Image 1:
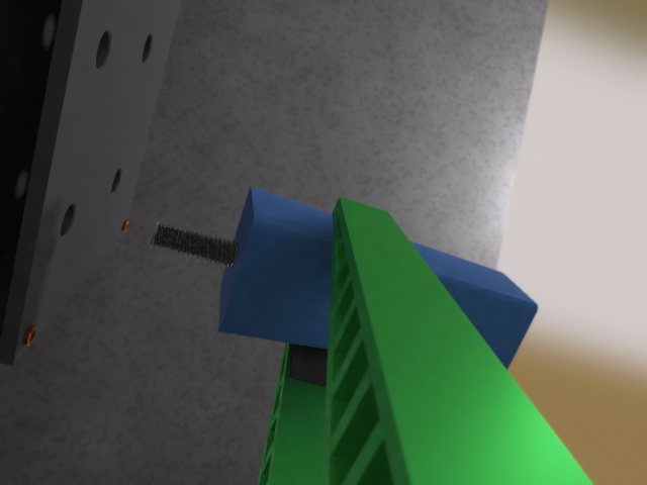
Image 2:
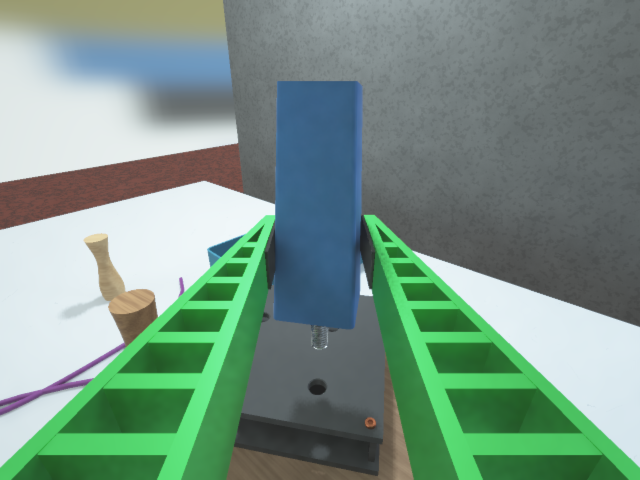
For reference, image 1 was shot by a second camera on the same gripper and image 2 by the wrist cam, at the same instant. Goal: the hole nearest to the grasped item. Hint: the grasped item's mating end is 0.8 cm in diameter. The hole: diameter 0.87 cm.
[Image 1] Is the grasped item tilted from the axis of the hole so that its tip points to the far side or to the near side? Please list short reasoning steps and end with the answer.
If it were straight, the grasped item would be seen about 83° from end-on
It's seen about 88° from end-on
Its back end leans 88 - 83 = 5° to the far side, so its tip points to the near side
So: near side
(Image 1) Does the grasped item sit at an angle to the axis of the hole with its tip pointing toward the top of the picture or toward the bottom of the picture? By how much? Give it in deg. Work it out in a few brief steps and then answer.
Tip at (153, 234)
50 mm back along its center line: (326, 277)
If it were straight, that would be at (327, 284)
The difference has a component of 6.5 px toward the top of the picture
At about 3.45 px/mm, that's 6.5 / 3.45 = 1.9 mm
Its back end leans asin(1.9 / 50) = 2° that way, so its tip points toward the bottom of the picture
So: down, 2°
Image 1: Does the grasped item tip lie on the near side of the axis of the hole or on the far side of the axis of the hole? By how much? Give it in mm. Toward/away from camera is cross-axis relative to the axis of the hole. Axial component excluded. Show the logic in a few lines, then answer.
Image 1: tip at (153, 234), hole at (68, 221)
Image 2: tip at (319, 344), hole at (317, 386)
Let g be the gap along the axis, d the offset away from image 1's camera, and s the offset downward in image 1
s ≈ -2.9 mm
In image 1 it looks 21.1 mm out along the axis: 0.97 g + 0.25 d = 21.1
In image 2 it looks 1.0 mm across the axis (right is positive): 0.56 d + 0.83 s = 1.0
Solving: g = 20.2 mm, d = 6.1 mm
So: far side, 6.1 mm
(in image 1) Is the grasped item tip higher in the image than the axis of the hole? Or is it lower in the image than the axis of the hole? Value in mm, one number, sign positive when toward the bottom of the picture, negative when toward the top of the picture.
-2.9
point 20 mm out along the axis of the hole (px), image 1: (146, 243)
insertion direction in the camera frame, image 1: [-0.94, -0.29, -0.17]
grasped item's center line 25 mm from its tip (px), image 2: (320, 298)
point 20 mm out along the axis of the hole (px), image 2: (317, 355)
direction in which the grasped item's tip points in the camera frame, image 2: [-0.01, 0.93, 0.37]
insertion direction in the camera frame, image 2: [0.00, 0.90, 0.44]
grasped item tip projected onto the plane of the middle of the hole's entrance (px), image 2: (319, 375)
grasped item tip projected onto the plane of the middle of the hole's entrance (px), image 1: (77, 212)
